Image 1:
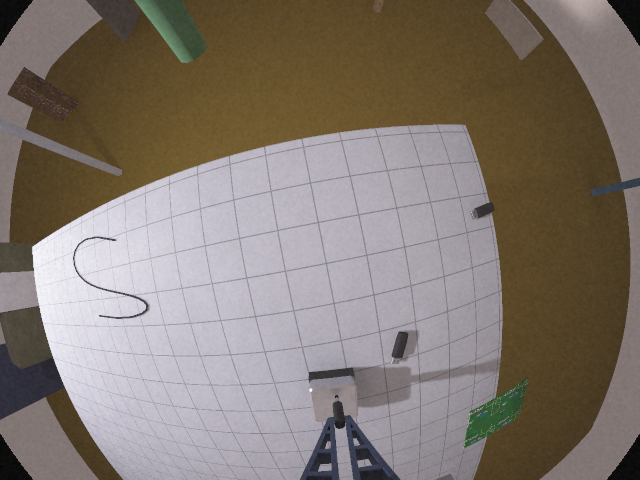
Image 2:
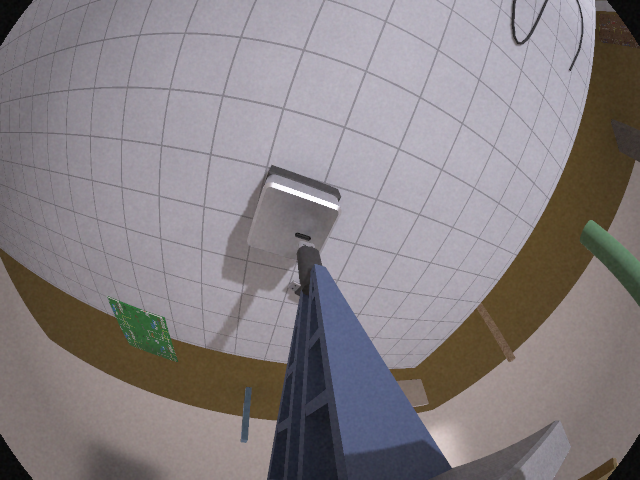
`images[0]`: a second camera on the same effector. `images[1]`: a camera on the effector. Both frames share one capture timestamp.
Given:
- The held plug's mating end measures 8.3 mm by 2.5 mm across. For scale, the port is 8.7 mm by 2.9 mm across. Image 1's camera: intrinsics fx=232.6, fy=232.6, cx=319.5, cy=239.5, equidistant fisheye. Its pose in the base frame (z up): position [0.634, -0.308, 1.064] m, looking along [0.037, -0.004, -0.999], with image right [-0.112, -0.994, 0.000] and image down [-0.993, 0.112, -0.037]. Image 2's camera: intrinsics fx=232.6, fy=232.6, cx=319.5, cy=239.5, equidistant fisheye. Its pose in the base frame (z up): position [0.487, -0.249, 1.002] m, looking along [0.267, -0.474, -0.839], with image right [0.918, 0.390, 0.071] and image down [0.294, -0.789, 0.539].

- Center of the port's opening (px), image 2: [302, 236]
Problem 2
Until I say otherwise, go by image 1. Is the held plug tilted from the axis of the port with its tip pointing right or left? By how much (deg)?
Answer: 0 degrees
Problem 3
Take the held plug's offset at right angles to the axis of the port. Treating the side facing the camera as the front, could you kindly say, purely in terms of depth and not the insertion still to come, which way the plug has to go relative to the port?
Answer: Toward the back
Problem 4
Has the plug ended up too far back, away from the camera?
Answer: No
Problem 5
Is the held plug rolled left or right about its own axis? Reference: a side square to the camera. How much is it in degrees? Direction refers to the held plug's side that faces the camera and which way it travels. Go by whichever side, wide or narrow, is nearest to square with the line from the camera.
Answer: Hard to tell from this view: probably between 9 degrees left and 23 degrees right. A closer look or another angle would help.
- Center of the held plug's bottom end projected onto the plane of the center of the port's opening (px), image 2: [306, 237]
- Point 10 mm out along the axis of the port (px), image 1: [337, 406]
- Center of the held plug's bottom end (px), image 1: [337, 401]
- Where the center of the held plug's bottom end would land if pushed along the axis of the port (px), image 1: [336, 397]
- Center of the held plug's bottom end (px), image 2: [306, 244]
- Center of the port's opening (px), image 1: [336, 399]
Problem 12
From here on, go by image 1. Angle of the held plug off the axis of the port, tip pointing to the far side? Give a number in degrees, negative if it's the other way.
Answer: +5
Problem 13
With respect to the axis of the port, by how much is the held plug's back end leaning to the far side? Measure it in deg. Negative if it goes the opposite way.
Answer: -5
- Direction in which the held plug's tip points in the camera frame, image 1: [0.00, 0.12, 0.99]
